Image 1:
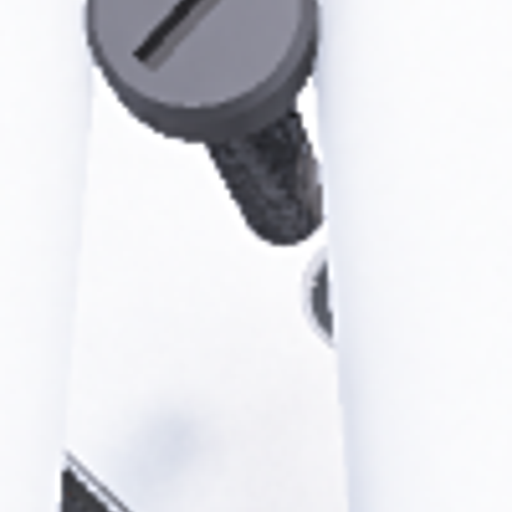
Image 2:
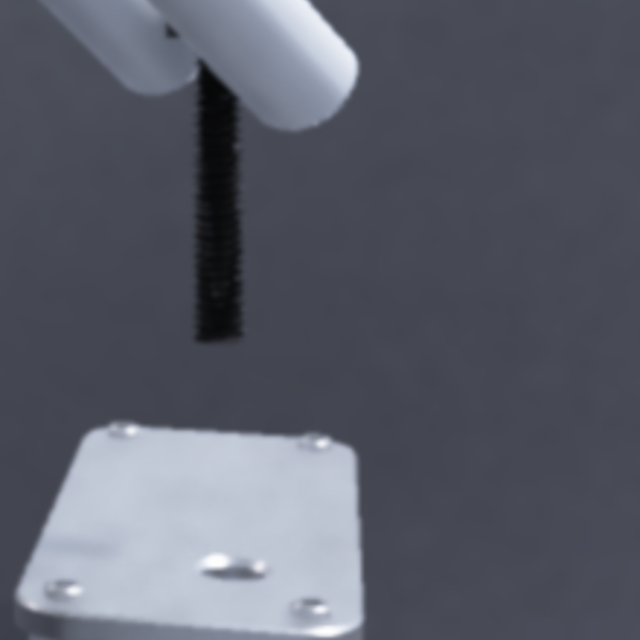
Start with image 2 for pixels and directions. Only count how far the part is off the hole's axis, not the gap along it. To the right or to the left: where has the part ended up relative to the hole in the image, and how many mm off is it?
To the left, 2.8 mm

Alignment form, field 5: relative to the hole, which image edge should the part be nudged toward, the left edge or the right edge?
Right edge

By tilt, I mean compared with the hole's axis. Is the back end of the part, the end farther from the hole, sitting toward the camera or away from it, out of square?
Away from it

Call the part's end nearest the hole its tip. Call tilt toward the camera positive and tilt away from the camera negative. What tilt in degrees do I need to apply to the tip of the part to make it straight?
-3.8°

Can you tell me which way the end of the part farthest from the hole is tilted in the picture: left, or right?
Left

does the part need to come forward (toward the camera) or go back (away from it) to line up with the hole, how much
forward, 4.0 mm

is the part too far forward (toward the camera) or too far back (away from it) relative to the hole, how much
too far back, 4.0 mm

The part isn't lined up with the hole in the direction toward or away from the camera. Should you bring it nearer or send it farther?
Nearer
